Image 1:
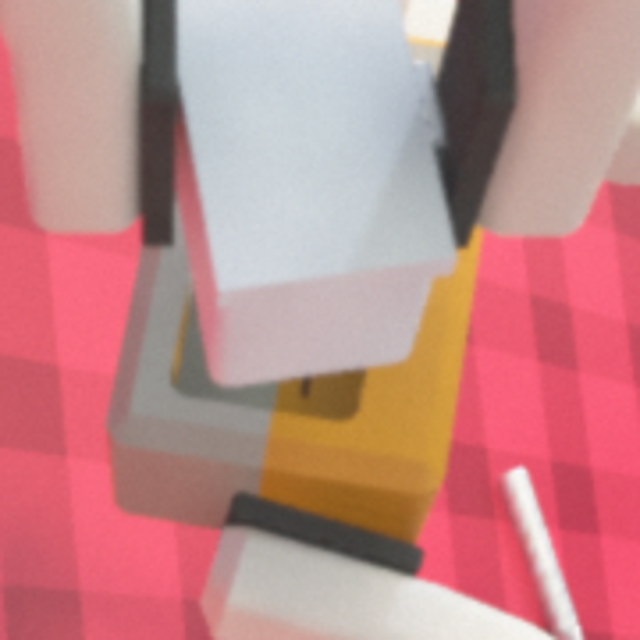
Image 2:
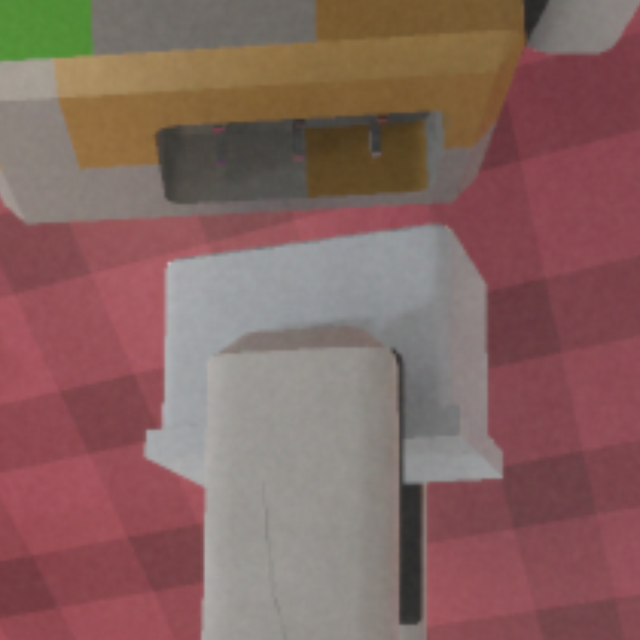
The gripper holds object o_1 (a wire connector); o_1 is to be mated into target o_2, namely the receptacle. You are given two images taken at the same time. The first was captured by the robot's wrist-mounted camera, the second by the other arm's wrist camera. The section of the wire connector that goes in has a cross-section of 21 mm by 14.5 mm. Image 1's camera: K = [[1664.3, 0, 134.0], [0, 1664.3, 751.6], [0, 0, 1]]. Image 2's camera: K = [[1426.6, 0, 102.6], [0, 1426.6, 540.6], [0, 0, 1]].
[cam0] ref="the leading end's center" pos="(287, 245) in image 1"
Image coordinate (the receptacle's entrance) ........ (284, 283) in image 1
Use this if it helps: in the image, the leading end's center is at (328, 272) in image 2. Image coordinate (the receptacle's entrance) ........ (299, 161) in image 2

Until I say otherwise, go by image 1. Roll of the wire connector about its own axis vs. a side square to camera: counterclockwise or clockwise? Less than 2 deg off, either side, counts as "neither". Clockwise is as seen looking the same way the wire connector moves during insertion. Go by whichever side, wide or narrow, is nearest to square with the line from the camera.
counterclockwise
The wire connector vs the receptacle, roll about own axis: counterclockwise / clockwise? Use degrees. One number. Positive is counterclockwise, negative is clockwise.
19
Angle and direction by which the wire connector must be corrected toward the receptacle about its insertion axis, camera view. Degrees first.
19° clockwise
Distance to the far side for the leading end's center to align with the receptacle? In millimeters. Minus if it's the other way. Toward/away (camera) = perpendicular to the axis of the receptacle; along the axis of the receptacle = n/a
2
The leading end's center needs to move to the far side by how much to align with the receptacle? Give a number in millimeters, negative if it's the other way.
2
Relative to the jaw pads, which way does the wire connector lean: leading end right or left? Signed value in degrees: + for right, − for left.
0
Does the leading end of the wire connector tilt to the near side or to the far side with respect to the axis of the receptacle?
near side
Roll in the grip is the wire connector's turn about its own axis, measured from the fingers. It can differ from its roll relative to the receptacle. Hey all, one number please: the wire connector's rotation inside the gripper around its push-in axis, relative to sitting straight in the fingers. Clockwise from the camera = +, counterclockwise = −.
-10°
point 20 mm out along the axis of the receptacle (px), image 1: (304, 134)
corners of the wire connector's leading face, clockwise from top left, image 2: (160, 259), (448, 219), (489, 286), (230, 315)
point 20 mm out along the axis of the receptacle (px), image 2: (307, 418)
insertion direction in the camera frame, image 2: [-0.01, -0.99, 0.15]
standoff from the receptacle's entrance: 9 mm
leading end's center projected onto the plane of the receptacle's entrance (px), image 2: (324, 159)
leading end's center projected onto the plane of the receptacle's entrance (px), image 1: (280, 305)
